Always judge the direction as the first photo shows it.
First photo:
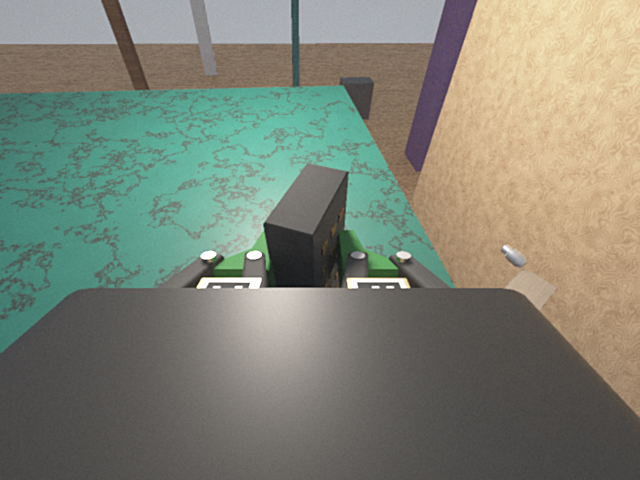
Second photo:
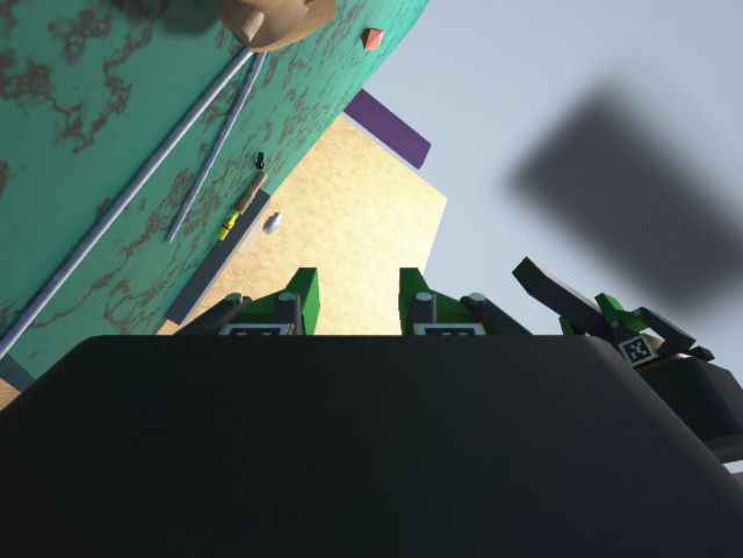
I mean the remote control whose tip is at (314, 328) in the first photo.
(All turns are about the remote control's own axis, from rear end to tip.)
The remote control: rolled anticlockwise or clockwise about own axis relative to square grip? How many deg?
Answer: Clockwise, 20 degrees
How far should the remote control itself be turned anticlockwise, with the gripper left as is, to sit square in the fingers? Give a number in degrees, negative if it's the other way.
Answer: 20
